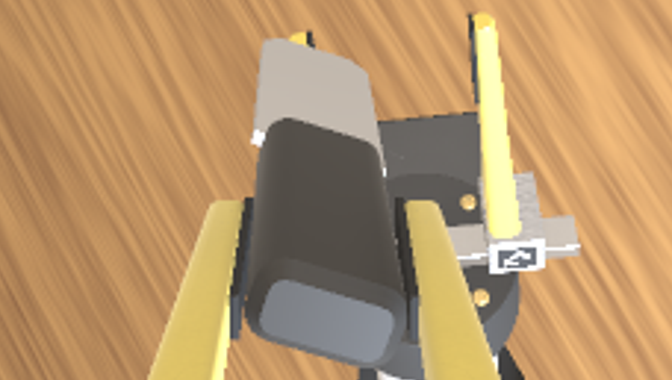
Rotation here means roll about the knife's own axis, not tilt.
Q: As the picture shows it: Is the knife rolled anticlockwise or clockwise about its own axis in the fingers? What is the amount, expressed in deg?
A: Clockwise, 18°
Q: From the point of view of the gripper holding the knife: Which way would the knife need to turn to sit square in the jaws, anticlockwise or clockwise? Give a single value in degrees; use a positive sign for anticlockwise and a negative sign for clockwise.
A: 18
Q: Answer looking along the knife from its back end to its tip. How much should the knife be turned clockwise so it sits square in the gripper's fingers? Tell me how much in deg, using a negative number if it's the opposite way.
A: -18
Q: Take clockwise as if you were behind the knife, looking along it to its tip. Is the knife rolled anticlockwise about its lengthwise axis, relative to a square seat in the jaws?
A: No
